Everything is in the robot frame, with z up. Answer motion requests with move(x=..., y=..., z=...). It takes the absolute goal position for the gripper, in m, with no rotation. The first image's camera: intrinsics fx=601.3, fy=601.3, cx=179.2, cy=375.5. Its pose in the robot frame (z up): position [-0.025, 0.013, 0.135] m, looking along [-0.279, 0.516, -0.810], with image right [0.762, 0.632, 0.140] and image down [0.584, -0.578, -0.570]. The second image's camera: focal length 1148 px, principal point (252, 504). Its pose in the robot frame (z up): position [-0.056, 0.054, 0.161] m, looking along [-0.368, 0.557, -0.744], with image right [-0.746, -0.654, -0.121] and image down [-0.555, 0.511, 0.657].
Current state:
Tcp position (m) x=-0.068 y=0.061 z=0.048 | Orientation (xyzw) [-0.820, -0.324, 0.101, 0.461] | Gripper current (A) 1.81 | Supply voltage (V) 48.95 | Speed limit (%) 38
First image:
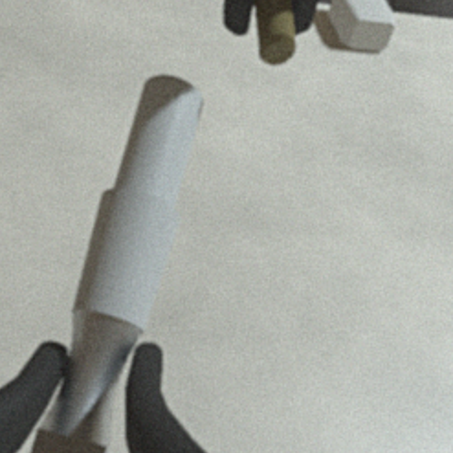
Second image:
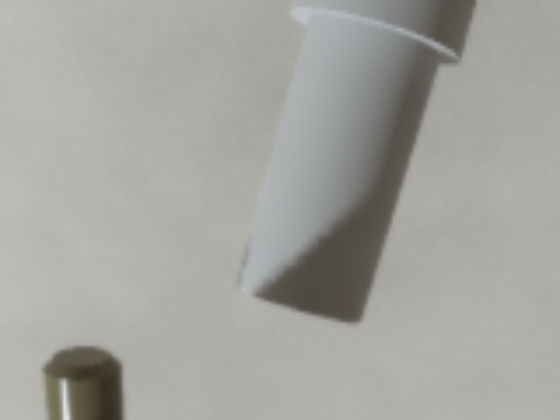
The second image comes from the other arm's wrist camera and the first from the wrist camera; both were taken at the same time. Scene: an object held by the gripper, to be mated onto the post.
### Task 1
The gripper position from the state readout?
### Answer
x=-0.068 y=0.061 z=0.048
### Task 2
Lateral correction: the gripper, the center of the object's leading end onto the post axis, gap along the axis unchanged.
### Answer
move(x=-0.054, y=0.071, z=0.057)
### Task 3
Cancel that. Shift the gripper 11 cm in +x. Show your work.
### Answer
Now at x=-0.068 y=0.061 z=0.048
Move by x=0.110 y=0.000 z=0.000
x: -0.068 + 0.110 = 0.042
y: 0.061 + 0.000 = 0.061
z: 0.048 + 0.000 = 0.048
=> move(x=0.042, y=0.061, z=0.048)
